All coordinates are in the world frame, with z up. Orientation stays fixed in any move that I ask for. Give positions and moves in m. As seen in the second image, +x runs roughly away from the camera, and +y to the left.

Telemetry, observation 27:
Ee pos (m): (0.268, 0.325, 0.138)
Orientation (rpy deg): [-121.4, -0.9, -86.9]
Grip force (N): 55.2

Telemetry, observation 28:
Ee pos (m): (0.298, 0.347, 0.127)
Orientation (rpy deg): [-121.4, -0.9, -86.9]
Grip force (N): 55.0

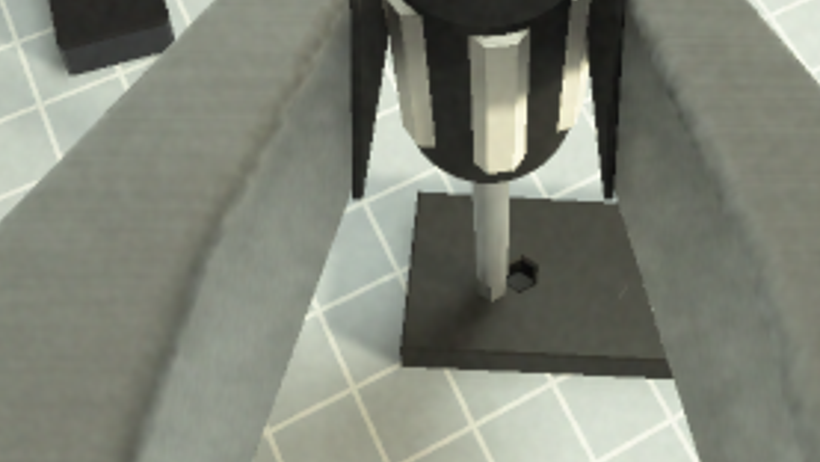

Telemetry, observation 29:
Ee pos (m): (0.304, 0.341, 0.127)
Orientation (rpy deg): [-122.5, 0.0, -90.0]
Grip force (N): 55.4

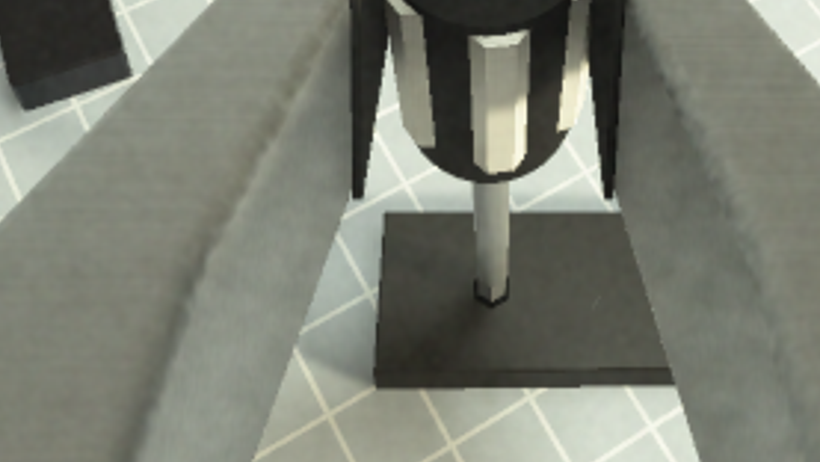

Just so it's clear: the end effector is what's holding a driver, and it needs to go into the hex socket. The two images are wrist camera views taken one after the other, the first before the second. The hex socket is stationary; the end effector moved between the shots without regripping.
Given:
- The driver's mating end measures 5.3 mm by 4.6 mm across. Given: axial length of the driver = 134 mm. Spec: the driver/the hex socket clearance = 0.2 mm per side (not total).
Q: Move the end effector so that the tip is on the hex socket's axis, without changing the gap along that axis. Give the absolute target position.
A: (0.304, 0.341, 0.127)

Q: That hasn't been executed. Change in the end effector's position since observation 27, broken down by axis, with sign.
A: (0.036, 0.016, -0.011)
